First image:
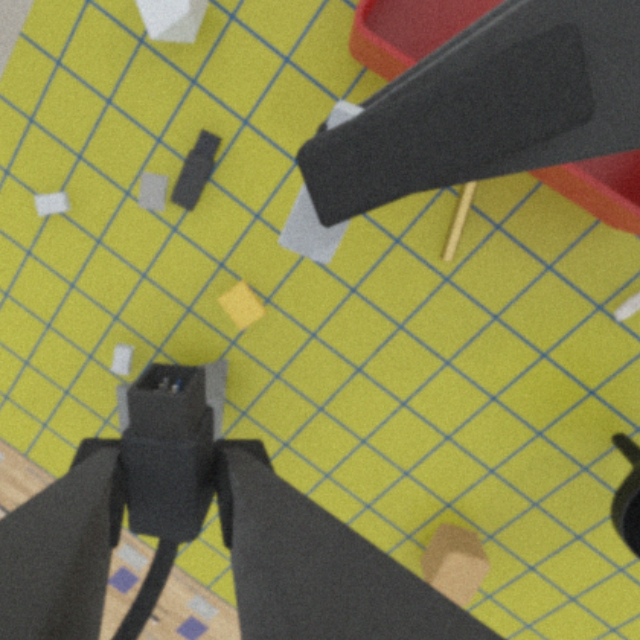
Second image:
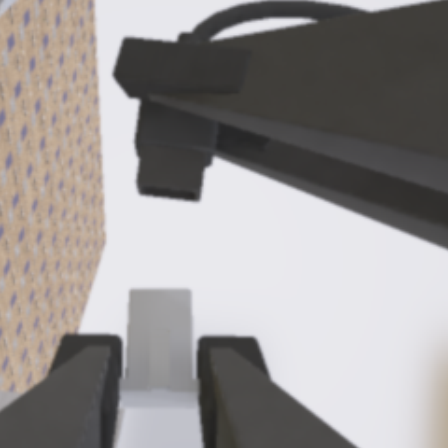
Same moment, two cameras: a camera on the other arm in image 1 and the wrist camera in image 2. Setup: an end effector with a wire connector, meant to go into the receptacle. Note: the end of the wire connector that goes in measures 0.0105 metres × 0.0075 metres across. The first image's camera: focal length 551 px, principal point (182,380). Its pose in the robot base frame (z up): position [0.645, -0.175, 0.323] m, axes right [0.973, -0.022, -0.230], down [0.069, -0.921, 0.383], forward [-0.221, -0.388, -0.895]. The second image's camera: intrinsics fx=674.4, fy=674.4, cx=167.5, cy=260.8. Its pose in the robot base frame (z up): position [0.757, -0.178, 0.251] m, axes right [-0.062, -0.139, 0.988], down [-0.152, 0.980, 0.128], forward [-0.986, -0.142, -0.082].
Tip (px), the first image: (306,244)
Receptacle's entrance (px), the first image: (167,377)
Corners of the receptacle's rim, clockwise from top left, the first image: (155,364), (198,367), (181,393), (134,388)
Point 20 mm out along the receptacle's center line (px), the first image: (163,262)
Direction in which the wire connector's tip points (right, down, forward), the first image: [-0.30, 0.77, 0.57]
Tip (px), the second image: (160,297)
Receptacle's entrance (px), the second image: (168,193)
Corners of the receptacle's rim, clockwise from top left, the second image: (141,185), (196,192), (195,201), (143,195)
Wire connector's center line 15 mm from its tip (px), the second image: (159,382)
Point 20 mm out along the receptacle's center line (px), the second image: (156,289)
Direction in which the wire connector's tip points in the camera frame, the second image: [0.01, -0.87, 0.50]
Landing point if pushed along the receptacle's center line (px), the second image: (178,163)
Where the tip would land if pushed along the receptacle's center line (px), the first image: (296,394)
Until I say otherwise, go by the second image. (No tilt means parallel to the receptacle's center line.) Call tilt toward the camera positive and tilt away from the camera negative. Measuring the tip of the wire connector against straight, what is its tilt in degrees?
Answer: -22°
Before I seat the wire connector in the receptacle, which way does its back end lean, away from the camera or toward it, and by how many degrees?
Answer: Toward the camera, by 22 degrees.
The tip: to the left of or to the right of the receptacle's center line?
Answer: Right
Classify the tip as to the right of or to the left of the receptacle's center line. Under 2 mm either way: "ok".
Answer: ok
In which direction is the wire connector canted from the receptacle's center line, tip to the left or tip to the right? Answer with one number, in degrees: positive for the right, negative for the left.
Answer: -6
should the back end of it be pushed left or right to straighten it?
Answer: left
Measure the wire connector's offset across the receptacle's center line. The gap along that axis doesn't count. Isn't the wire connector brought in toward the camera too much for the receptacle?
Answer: Yes
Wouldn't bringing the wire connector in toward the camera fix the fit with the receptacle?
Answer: No
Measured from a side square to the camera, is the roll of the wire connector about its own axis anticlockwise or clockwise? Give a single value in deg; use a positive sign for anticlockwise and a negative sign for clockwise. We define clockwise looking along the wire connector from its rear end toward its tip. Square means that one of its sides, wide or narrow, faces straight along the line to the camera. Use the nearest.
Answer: 0
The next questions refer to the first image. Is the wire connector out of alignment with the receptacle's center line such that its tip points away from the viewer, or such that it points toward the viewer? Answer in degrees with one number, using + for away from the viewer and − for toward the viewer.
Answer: 11
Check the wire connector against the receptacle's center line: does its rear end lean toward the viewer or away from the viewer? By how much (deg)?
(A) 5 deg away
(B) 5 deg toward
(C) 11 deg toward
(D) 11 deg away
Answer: C
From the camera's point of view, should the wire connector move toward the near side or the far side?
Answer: Toward the far side.
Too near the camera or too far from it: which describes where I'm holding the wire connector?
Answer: Too near the camera.
